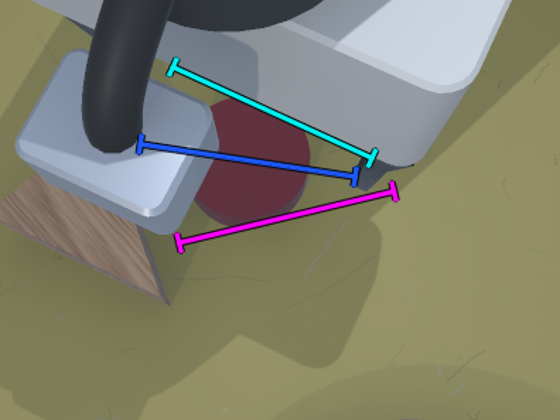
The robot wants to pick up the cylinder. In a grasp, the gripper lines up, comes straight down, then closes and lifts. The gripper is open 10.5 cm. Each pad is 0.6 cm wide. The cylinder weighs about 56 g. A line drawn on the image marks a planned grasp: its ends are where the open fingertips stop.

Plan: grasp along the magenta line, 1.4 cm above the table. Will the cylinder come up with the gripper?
No.
